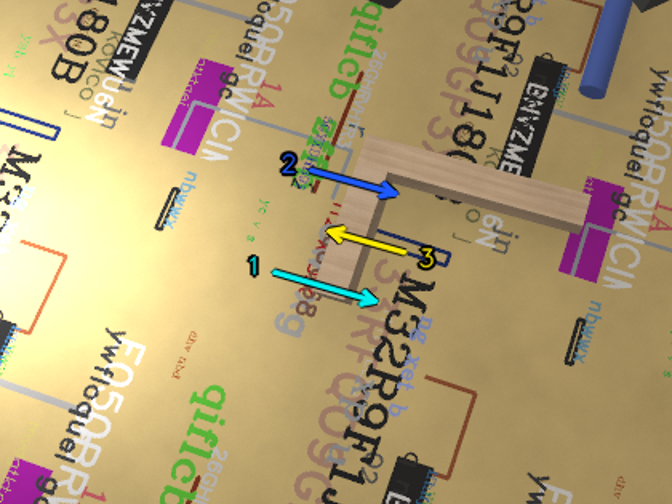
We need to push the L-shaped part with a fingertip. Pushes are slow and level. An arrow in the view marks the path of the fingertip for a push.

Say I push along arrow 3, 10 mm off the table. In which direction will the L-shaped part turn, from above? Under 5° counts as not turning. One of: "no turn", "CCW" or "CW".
CW
